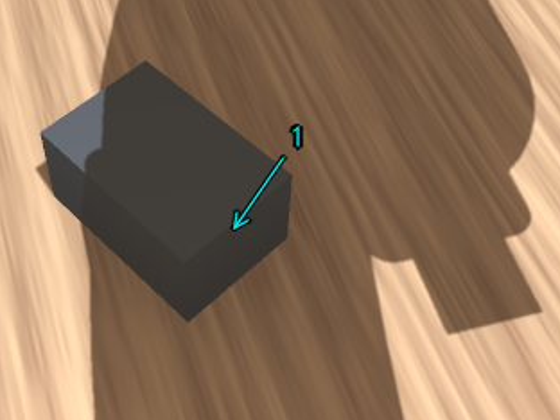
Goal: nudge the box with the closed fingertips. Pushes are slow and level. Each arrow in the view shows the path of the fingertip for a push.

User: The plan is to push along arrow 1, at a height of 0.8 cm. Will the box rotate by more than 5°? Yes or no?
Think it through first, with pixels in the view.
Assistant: The push goes from (283, 157) to (234, 227).
In the view, it goes mostly down.
The center of mass is at (166, 186). Projected to the push's height, it's at (167, 202).
The push's line passes right of the center of mass.
Pushing down, right of the center of mass, turns it clockwise.
Answer: Yes
